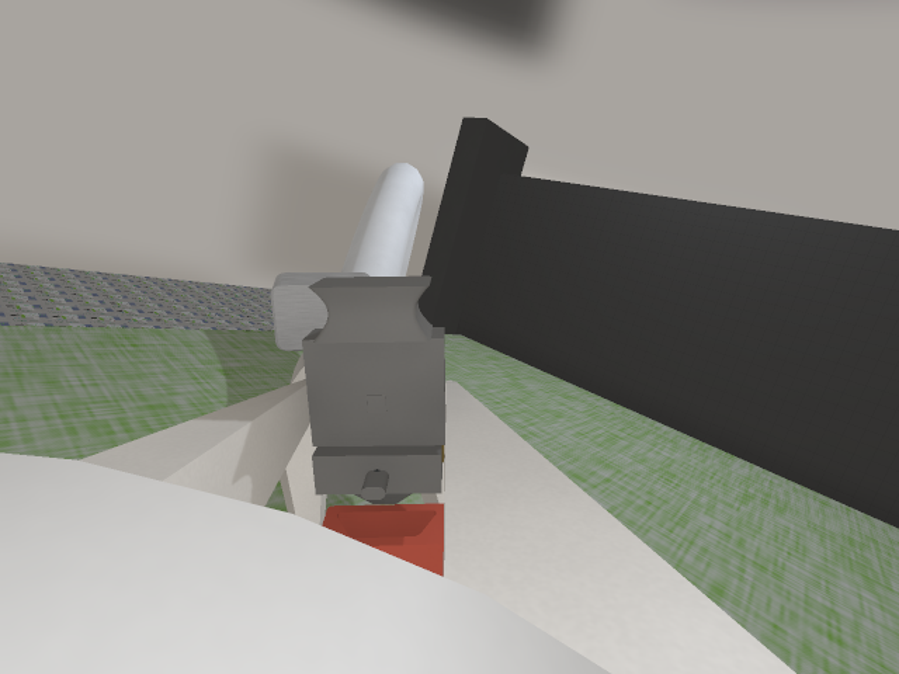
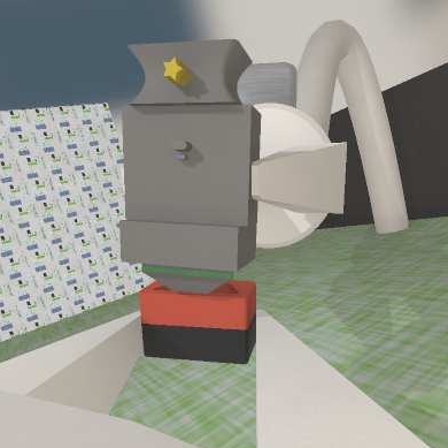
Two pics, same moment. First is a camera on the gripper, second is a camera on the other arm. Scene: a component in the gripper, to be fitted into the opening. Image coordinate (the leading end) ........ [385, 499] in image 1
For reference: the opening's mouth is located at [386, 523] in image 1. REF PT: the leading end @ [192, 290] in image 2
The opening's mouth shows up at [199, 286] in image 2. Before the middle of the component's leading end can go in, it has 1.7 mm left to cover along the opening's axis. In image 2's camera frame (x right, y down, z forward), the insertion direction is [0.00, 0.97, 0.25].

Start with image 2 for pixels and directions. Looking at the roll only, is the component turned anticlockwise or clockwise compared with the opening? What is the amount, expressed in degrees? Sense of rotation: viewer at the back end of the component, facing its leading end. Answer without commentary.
4° clockwise

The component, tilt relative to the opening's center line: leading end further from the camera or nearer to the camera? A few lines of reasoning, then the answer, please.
If it were straight, the component would be seen about 73° from end-on
It's seen about 75° from end-on
Its back end leans 75 - 73 = 2° further from the camera, so its leading end points nearer to the camera
Answer: Nearer

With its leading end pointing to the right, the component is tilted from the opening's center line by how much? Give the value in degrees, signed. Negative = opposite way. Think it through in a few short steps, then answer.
Leading end at [192, 290]
50 mm back along its center line: [192, 129]
If it were straight, that would be at [184, 128]
The difference has a component of 7.9 px to the right
At about 3.4 px/mm, that's 7.9 / 3.4 = 2.3 mm
Its back end leans asin(2.3 / 50) = 3° that way, so its leading end points to the left
Answer: -3

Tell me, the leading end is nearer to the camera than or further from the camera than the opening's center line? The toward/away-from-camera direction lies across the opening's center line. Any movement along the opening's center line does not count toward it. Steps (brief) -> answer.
Image 2: leading end at [192, 290], opening at [199, 286]
Image 1: leading end at [385, 499], opening at [386, 523]
Let g be the gap along the axis, d the offset away from image 2's camera, and s the offset to the right in image 2
s ≈ -2.5 mm
In image 2 it looks -1.1 mm out along the axis: 0.96 g + 0.28 d = -1.1
In image 1 it looks 7.2 mm out along the axis: 0.82 g - 0.56 d - 0.15 s = 7.2
Solving: g = 1.7 mm, d = -9.7 mm
Answer: Nearer

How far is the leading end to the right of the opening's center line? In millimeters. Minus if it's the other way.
-2.5

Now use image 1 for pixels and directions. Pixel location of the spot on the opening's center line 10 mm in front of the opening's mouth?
[385, 493]

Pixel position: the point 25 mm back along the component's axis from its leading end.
[381, 428]

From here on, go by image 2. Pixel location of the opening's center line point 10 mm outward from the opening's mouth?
[198, 259]

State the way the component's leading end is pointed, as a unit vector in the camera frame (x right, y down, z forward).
[-0.04, 0.98, 0.21]

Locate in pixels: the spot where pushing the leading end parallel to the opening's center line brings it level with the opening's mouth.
[192, 295]

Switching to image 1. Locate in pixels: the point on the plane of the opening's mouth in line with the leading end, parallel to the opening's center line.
[385, 504]
